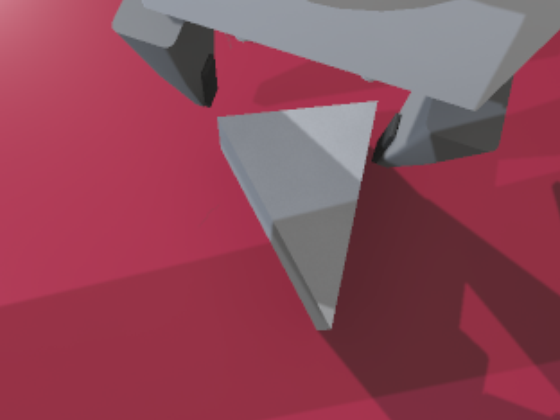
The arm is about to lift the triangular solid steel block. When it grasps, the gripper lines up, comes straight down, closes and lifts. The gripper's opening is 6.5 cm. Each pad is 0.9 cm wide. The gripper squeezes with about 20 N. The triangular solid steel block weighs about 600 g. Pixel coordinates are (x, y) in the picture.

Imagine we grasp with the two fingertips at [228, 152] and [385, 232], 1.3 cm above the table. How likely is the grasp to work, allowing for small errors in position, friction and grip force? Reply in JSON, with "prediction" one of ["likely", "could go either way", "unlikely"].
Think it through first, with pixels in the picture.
Way in: a finger hits the triangular solid steel block at [231, 123].
Answer: {"prediction": "unlikely"}
